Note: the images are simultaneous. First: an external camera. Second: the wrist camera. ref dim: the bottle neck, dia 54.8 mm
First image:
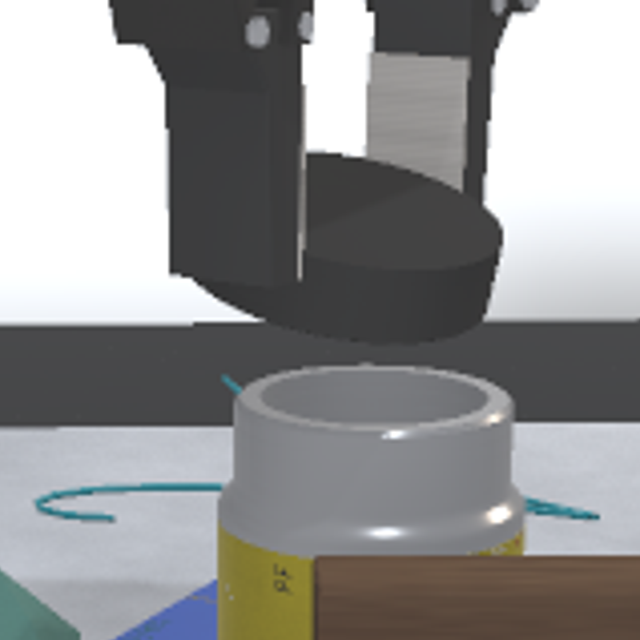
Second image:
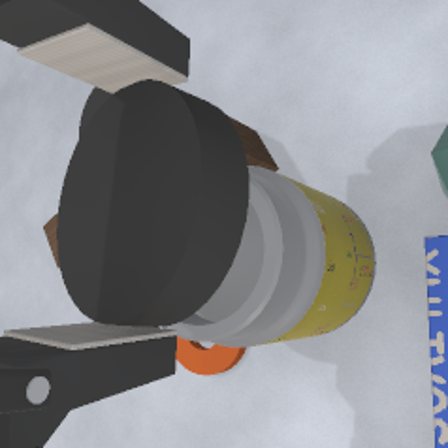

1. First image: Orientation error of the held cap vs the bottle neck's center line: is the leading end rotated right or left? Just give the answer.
Left
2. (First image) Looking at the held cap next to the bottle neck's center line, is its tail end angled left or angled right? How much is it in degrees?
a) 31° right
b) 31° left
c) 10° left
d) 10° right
d
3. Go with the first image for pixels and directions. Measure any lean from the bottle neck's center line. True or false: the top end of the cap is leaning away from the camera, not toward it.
False
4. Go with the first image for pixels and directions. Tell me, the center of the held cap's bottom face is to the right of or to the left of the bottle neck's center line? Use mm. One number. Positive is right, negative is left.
-8.2
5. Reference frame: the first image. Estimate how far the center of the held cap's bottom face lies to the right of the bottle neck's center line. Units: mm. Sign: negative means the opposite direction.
-8.2
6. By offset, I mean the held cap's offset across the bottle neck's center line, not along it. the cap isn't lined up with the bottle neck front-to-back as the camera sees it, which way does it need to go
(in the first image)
back, away from the camera
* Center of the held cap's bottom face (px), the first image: (333, 278)
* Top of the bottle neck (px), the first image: (373, 396)
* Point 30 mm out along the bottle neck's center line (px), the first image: (377, 243)
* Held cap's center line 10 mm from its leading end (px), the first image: (343, 229)
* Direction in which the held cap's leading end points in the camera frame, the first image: [-0.15, 0.84, 0.51]
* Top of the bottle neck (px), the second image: (196, 251)
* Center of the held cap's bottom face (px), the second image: (161, 212)
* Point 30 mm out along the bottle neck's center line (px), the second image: (131, 242)
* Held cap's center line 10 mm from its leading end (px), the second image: (130, 205)
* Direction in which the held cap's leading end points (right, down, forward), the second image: [0.79, 0.13, 0.60]
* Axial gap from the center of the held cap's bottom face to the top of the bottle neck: 24.2 mm
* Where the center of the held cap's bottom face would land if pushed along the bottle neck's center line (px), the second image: (210, 222)
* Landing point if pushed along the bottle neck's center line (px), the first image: (331, 402)
